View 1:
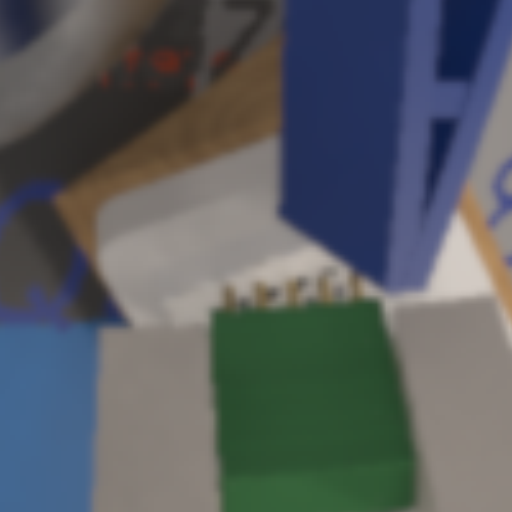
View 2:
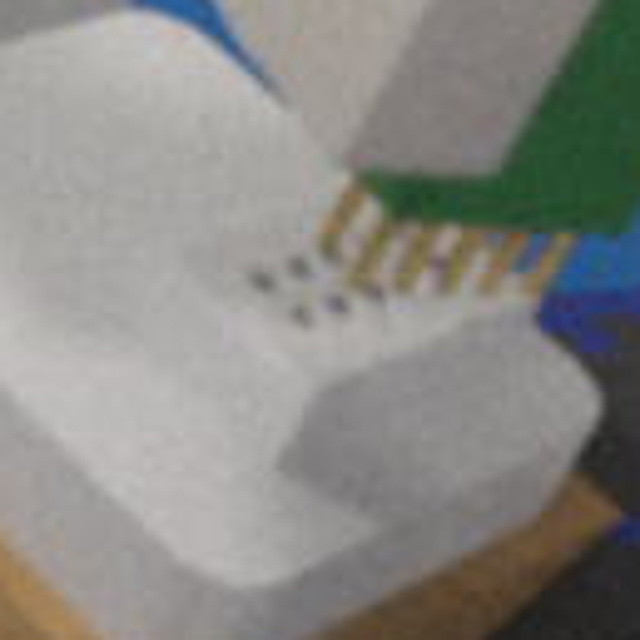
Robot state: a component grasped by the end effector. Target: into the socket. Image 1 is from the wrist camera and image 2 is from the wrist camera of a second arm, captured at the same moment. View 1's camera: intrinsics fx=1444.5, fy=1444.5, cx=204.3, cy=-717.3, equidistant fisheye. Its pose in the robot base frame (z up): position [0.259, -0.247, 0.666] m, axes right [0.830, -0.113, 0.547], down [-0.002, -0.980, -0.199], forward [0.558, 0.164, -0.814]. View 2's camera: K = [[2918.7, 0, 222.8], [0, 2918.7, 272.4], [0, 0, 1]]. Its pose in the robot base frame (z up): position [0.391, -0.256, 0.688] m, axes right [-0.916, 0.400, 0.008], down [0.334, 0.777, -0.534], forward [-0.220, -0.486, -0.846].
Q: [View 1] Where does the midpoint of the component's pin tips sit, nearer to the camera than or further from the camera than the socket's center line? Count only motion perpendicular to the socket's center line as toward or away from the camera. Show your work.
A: View 1: tip at (291, 293), socket at (278, 303)
View 2: tip at (427, 271), socket at (356, 272)
Let g be the gap along the axis, d the offset away from view 1's camera, and s the offset to the right in view 1
s ≈ 1.8 mm
In view 1 it looks -0.9 mm out along the axis: 0.65 g + 0.76 d - 0.01 s = -0.9
In view 2 it looks 3.7 mm across the axis (right is positive): -0.81 d - 0.58 s = 3.7
Solving: g = 5.5 mm, d = -5.9 mm
Final answer: nearer
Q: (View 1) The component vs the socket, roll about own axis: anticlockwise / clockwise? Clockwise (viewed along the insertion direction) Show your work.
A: Across its tip, its midline runs from (222, 298) to (359, 286)
Matched to the socket, that would run from (227, 313) to (355, 271)
So it's rolled about 19° clockwise
Final answer: clockwise
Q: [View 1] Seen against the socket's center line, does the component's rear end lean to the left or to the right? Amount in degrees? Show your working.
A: Tip at (291, 293)
30 mm back along its center line: (316, 478)
If it were straight, that would be at (341, 470)
The difference has a component of 26.2 px to the left
At about 10.57 px/mm, that's 26.2 / 10.57 = 2.5 mm
Its rear end leans asin(2.5 / 30) = 5° that way, so its tip points to the right
Final answer: left, 5°
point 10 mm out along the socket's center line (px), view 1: (291, 355)
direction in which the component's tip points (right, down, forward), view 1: [-0.03, -0.02, 1.00]
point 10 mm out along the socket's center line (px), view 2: (421, 149)
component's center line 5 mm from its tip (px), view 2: (465, 206)
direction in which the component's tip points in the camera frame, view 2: [-0.42, 0.76, 0.49]
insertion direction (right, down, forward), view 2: [-0.37, 0.75, 0.56]
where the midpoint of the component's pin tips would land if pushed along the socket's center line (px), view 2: (390, 338)
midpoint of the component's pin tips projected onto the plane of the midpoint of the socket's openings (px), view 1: (283, 265)
